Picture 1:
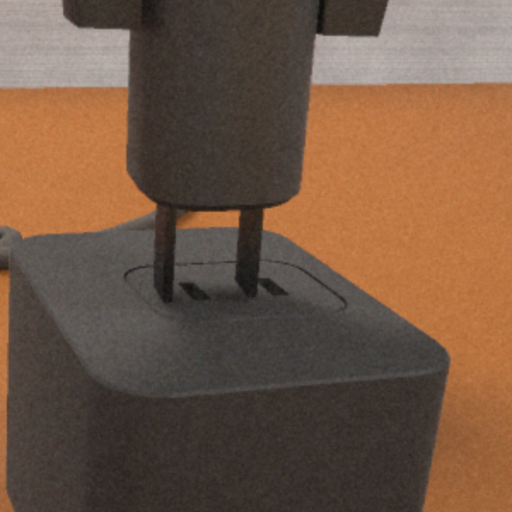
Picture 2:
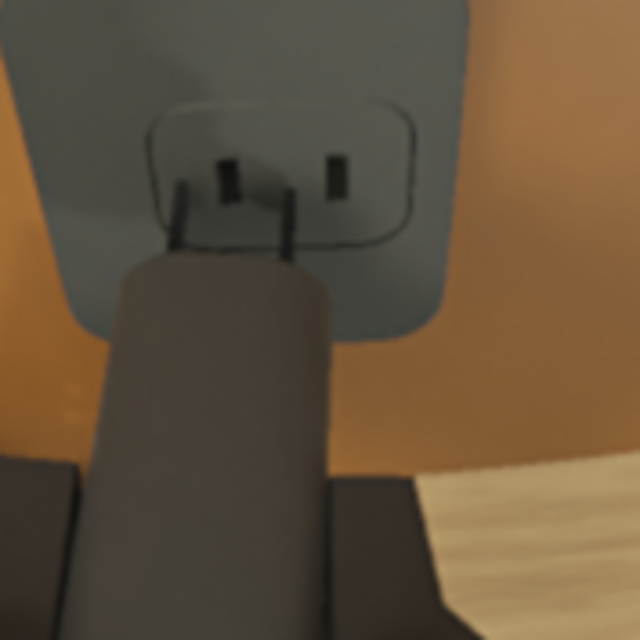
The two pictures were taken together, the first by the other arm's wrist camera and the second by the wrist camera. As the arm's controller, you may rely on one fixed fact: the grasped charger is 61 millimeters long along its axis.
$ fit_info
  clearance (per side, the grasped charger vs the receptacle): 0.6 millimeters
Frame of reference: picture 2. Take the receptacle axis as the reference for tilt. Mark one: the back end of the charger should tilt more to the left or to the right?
right

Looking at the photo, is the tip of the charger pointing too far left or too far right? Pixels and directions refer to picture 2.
It's pointing too far right.

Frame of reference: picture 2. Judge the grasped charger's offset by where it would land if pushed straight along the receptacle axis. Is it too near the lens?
No

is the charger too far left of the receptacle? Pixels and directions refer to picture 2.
yes

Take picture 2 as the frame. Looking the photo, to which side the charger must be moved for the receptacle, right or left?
Right

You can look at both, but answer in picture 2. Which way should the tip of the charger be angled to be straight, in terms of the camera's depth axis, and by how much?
Away from the camera, 2.7°

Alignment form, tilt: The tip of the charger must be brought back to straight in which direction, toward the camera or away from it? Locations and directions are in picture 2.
The tip must be brought back 2.7° away from the camera.

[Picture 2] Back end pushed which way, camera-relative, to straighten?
Toward the camera.

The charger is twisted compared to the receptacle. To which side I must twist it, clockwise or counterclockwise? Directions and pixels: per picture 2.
Counterclockwise
